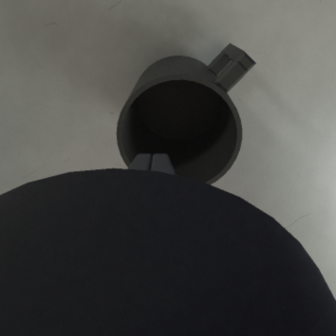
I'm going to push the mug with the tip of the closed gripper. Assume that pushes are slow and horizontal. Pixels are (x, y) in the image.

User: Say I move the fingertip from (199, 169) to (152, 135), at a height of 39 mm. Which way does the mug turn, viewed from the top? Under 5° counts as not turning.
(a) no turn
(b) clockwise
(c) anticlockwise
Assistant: b
